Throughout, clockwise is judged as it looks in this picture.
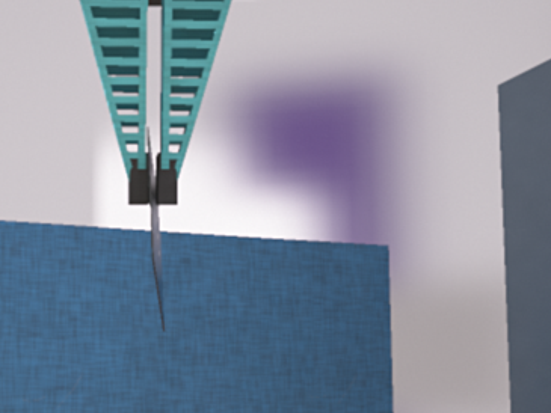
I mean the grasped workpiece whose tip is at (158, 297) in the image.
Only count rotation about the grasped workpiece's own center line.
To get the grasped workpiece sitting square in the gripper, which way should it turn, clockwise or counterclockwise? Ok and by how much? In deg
8.0° clockwise
